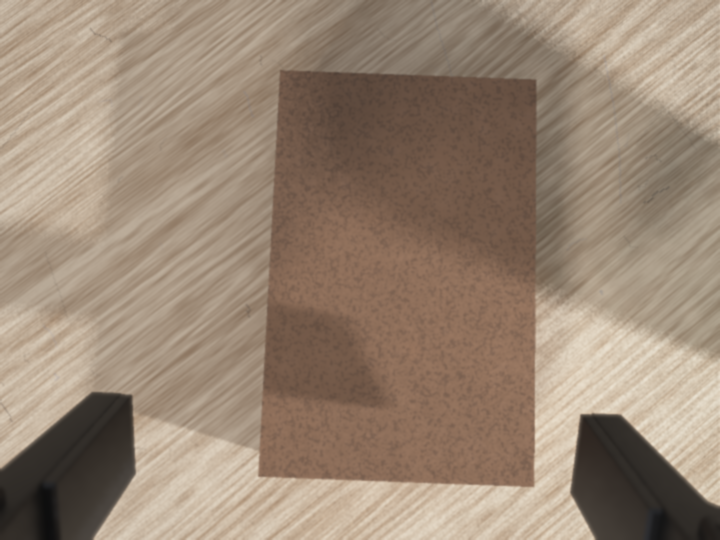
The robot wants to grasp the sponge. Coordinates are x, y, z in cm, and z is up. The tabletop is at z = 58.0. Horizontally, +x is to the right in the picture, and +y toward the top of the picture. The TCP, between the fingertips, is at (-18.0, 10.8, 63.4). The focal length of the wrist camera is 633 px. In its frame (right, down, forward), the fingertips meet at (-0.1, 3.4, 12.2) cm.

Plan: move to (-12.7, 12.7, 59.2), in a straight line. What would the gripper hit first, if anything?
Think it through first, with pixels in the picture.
Path of the gripper's tip: (354, 443) to (557, 345)
Height above the table: 5.4 cm to 1.2 cm
After 3.9 cm, a finger hits the sponge at (286, 407).
Answer: The sponge

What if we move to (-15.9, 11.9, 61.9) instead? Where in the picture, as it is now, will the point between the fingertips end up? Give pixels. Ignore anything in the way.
(448, 383)

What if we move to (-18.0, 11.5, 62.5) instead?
(354, 402)

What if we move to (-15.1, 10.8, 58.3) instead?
(460, 414)
